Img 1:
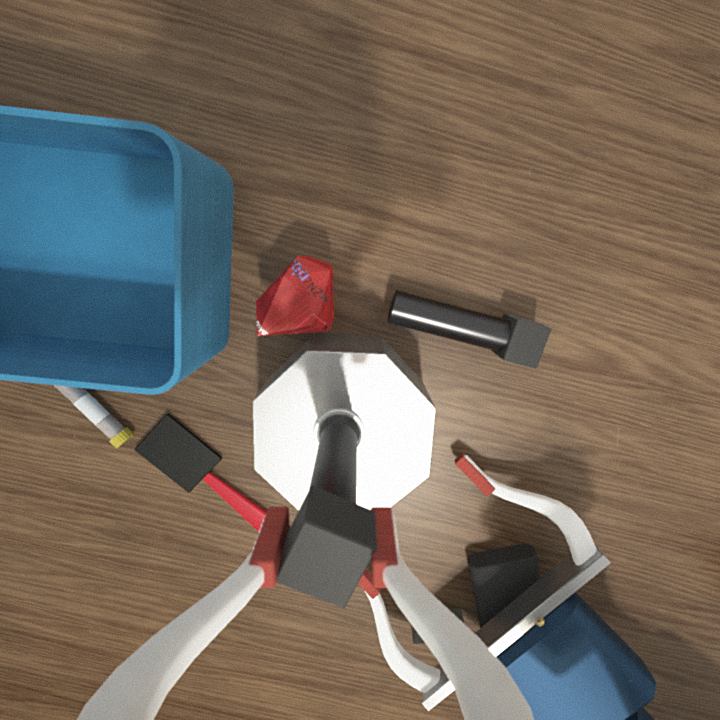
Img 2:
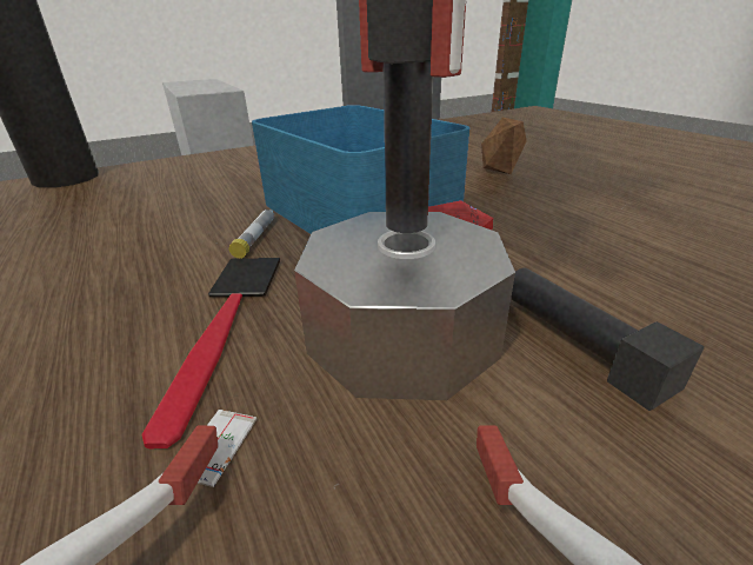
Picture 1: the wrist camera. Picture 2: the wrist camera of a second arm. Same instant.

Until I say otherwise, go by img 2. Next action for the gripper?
It's lined up and straight, so guide it straight in.
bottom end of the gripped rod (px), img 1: (338, 441)
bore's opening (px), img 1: (339, 434)
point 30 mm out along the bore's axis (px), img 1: (335, 466)
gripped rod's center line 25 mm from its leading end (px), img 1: (335, 469)
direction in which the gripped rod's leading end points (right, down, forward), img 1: [0.00, -0.25, 0.97]
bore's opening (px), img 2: (406, 240)
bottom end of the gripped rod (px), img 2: (406, 224)
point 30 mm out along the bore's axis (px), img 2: (407, 168)
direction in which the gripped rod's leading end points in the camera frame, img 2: [0.03, 0.85, 0.52]
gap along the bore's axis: 7 mm
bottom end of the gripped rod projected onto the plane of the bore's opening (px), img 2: (406, 240)
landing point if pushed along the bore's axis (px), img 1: (339, 434)
